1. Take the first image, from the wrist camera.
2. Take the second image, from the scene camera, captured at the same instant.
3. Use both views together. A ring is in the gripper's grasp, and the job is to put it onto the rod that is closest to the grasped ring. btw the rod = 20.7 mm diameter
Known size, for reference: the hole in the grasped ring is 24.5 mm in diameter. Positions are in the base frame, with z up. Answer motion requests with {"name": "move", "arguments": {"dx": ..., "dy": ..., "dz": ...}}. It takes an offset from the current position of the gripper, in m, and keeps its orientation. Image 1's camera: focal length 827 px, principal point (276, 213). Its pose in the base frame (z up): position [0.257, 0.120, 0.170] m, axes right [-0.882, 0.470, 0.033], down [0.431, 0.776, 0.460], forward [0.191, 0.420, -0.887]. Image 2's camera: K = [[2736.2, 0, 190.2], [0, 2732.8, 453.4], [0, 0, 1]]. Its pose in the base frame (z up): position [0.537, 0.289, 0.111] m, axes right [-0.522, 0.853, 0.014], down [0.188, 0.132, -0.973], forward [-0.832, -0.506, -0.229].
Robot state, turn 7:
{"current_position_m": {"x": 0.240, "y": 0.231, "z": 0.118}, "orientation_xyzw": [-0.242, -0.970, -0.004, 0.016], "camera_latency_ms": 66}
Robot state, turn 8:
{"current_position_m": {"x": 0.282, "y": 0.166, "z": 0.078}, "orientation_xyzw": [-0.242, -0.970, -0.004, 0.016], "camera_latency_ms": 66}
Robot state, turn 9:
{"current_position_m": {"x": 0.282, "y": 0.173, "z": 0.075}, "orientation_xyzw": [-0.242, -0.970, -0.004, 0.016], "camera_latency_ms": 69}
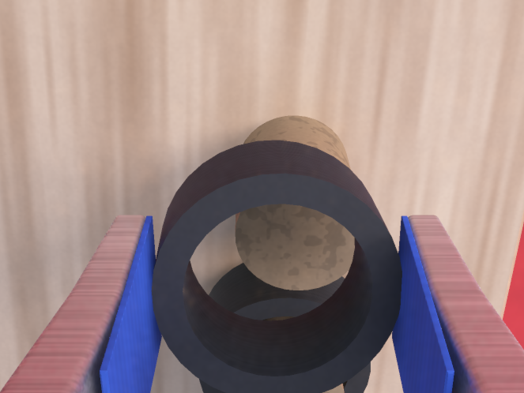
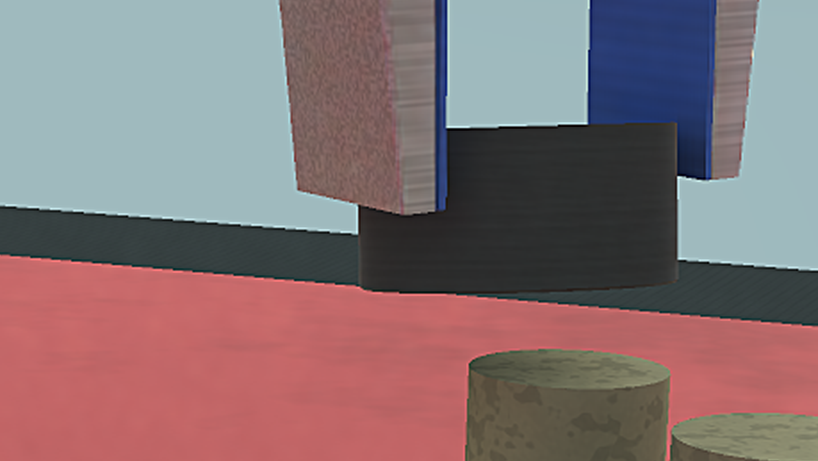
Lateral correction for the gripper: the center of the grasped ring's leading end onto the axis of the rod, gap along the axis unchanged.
{"name": "move", "arguments": {"dx": -0.003, "dy": 0.005, "dz": 0.000}}

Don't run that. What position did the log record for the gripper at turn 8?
{"x": 0.282, "y": 0.166, "z": 0.078}
